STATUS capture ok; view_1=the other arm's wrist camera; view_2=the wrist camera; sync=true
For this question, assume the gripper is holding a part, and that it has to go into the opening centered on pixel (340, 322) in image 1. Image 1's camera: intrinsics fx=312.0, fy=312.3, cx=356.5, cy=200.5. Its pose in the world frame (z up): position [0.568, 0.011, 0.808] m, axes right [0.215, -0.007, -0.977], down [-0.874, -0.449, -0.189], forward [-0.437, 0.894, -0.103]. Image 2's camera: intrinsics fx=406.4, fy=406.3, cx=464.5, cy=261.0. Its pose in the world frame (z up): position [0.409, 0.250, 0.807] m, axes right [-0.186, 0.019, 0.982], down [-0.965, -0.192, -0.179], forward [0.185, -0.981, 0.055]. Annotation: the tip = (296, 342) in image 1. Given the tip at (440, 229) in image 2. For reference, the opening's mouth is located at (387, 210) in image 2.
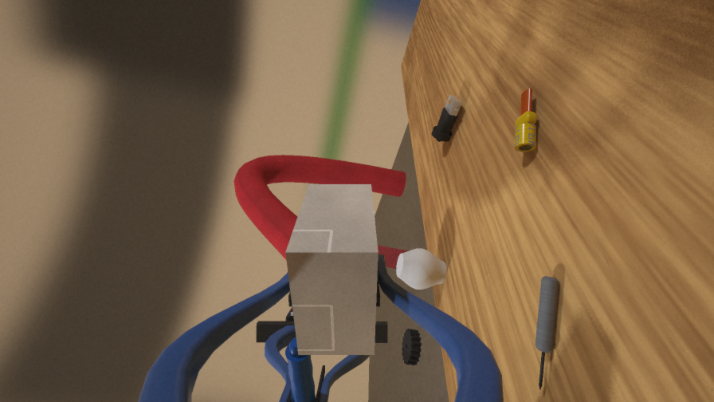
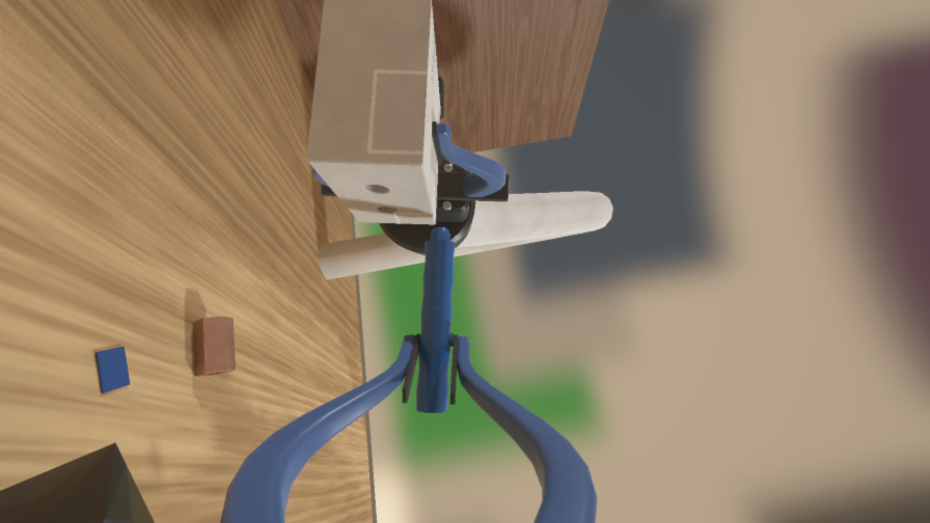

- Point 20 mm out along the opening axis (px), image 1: (341, 352)
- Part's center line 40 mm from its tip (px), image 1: (304, 398)
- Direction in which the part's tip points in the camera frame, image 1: [-0.01, -0.89, -0.45]
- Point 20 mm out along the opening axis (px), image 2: (384, 265)
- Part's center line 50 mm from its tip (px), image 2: (433, 369)
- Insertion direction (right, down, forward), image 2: [0.03, -0.98, 0.19]
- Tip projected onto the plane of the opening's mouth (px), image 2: (441, 217)
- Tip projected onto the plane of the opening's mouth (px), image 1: (295, 334)

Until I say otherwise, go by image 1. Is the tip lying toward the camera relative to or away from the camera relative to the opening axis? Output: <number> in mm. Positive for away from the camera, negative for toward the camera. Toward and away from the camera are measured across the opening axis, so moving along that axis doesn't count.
-3.2

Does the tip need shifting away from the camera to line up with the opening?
Yes

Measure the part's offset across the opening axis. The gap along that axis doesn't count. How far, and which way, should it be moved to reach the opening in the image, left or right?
19.5 mm right
